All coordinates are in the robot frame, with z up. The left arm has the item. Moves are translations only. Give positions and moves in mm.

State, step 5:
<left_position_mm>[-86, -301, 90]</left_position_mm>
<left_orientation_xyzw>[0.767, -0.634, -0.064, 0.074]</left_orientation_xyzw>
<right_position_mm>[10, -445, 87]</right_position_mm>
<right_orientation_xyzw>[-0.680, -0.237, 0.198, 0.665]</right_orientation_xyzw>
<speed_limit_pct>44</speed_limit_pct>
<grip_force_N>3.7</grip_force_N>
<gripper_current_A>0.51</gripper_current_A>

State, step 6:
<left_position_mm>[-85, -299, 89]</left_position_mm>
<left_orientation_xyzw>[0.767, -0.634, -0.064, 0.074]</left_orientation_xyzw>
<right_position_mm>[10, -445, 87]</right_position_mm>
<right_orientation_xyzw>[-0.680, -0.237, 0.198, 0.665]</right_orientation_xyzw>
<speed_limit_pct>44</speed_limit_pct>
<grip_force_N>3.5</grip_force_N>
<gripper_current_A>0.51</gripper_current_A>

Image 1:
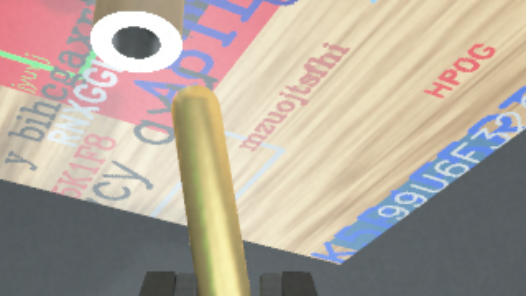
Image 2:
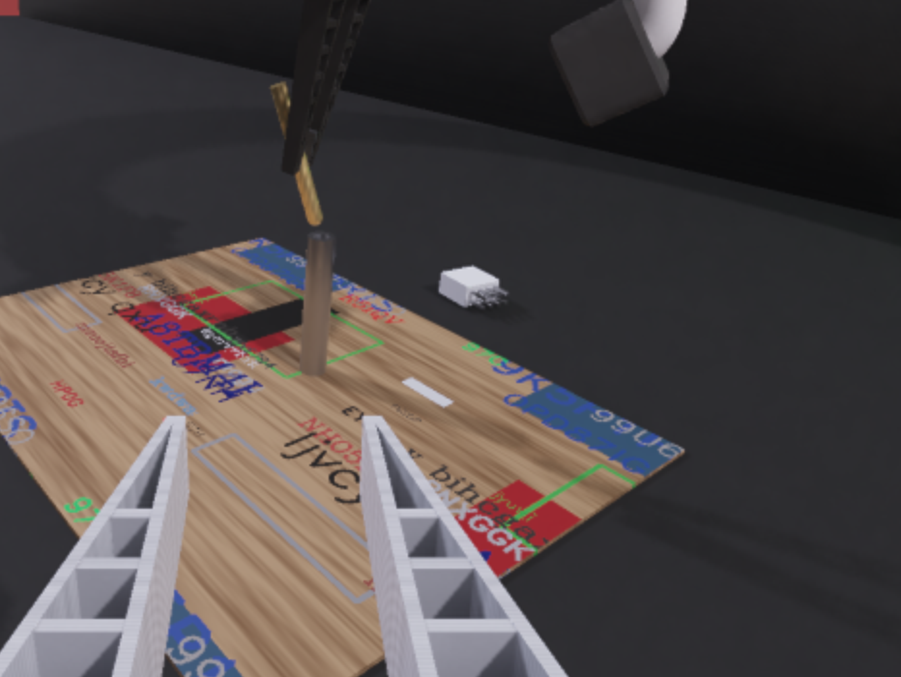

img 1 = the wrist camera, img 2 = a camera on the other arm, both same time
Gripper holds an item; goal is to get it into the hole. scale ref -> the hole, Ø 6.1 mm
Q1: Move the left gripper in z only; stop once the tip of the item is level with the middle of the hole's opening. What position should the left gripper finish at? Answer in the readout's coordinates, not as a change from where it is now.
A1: [-85, -299, 82]
